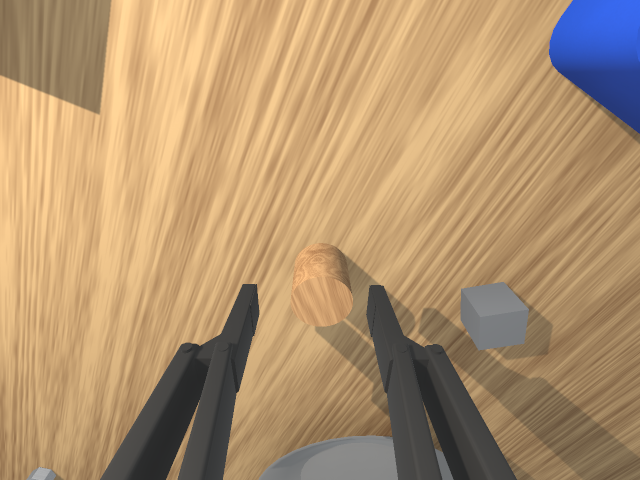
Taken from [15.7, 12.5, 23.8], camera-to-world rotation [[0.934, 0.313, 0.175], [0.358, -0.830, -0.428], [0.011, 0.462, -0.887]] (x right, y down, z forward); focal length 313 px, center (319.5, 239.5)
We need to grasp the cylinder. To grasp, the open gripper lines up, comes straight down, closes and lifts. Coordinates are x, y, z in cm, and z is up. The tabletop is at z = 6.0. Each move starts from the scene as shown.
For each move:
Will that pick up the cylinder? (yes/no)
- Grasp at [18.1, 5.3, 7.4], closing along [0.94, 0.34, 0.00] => no
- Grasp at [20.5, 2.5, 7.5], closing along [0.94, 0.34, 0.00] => yes
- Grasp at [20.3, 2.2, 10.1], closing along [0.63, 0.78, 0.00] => no
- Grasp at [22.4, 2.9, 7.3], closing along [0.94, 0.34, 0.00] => no
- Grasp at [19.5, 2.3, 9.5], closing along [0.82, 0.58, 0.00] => yes
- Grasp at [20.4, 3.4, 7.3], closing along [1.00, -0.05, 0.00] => yes
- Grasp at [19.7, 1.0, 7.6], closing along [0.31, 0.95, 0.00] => yes
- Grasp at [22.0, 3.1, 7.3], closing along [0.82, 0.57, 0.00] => no
